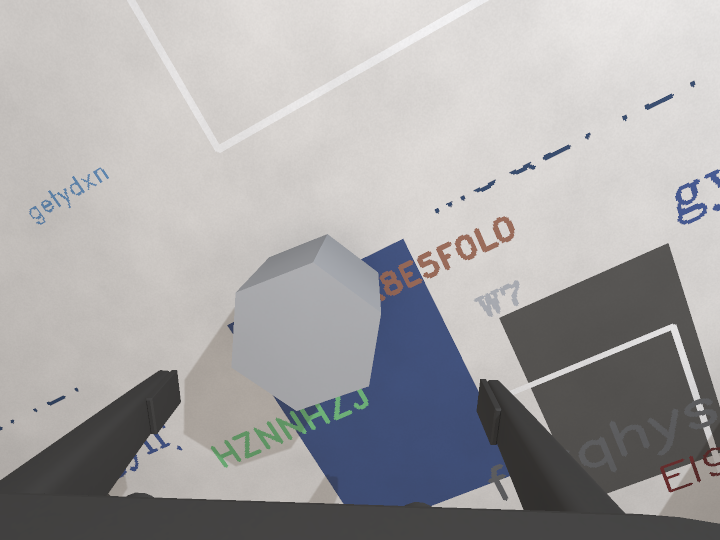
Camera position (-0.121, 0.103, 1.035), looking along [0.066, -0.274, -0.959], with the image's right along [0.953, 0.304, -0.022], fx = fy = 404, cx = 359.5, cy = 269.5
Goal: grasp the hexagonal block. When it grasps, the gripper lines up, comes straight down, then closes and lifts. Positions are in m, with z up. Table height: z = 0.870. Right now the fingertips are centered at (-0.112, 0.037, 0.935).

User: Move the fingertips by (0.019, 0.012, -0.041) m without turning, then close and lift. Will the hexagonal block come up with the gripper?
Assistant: No.
